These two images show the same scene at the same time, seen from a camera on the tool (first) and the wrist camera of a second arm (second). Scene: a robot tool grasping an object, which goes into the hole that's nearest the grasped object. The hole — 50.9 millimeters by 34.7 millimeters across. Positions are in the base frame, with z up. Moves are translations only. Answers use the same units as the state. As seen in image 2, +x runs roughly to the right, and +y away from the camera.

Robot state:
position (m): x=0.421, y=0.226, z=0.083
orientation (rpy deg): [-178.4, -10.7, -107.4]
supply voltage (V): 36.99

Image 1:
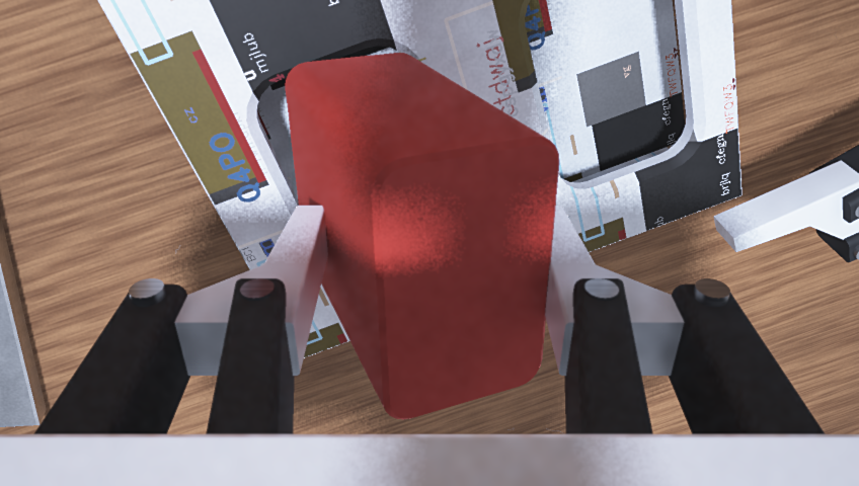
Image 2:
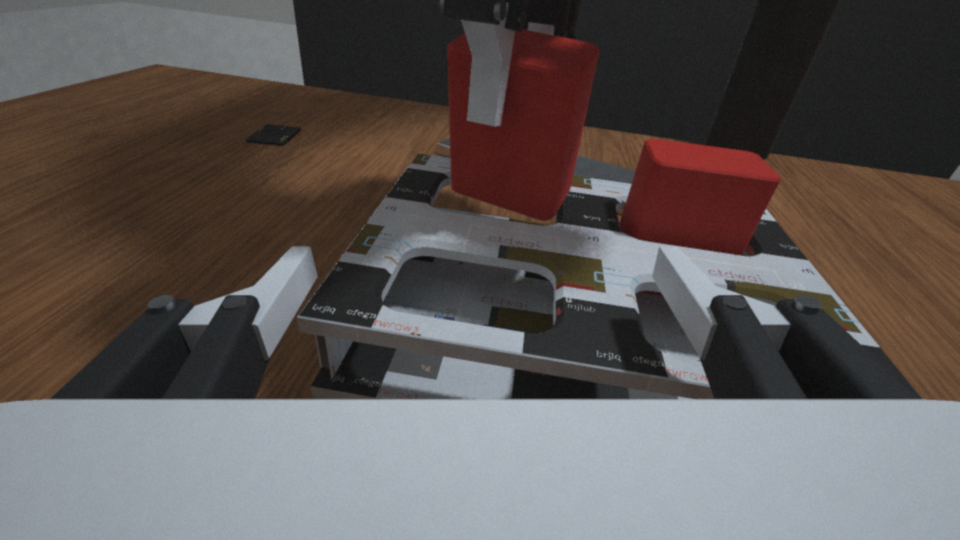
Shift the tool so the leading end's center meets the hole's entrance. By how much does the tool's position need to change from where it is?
x=-0.005, y=0.000, z=-0.004
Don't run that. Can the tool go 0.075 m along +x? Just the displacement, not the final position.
x=0.075, y=0.000, z=0.000
